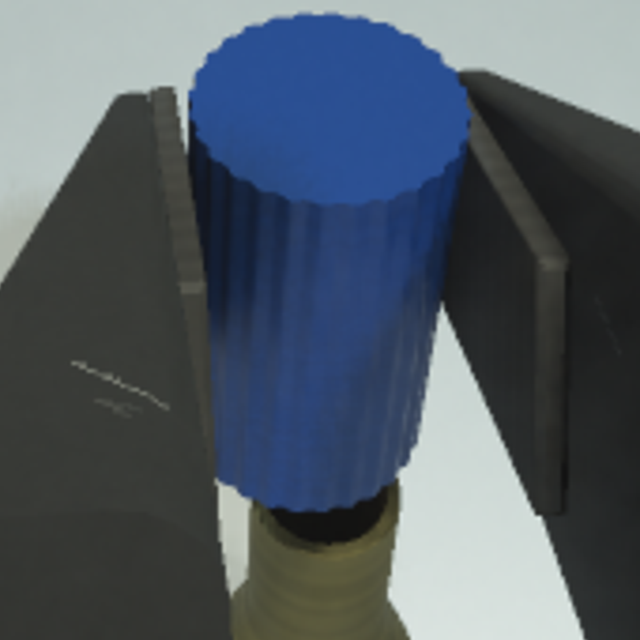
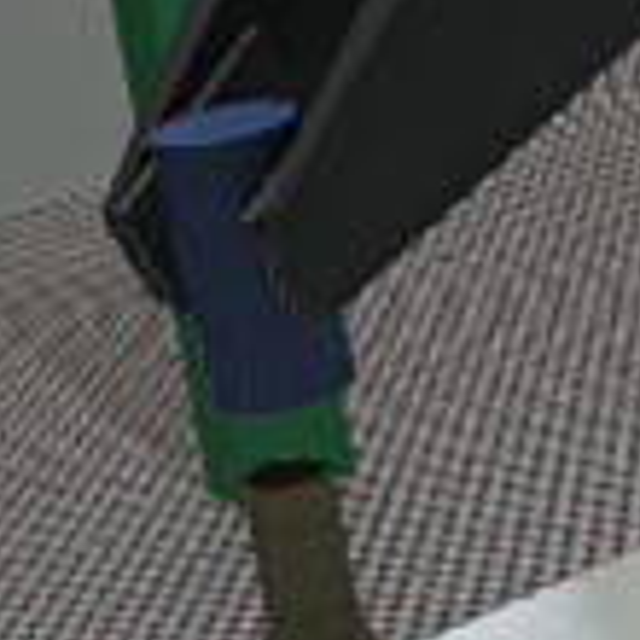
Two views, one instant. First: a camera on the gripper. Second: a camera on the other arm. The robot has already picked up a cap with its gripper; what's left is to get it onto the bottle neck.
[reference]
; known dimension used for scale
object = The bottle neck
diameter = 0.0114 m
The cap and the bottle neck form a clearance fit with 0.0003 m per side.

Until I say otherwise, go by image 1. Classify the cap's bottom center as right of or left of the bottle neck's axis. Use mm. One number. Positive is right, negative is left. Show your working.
Bottom at (300, 411), bottle neck at (325, 489)
Gap along the axis ≈ 10.6 mm
Pushed straight on, it lands at (295, 490)
Its miss has a component of 30.0 px left
Scale that way ≈ 13.32 px/mm
Offset = 30.0 / 13.32 = 2.3 mm
Answer: -2.3

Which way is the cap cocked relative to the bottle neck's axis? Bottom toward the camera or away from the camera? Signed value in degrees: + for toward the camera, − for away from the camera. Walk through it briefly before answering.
If it were straight, the cap would be seen about 34° from end-on
It's seen about 37° from end-on
Its rear end leans 37 - 34 = 3° away from the camera, so its bottom points toward the camera
Answer: 3

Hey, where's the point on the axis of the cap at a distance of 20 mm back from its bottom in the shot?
(317, 222)

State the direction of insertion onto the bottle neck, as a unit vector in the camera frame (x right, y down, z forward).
[0.05, 0.69, 0.72]

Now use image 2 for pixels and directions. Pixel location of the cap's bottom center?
(285, 387)

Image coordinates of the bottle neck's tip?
(286, 472)

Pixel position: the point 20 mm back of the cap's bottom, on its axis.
(245, 217)

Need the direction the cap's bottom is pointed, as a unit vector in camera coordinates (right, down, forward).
[0.16, 0.85, 0.51]

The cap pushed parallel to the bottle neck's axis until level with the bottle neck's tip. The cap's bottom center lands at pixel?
(301, 474)
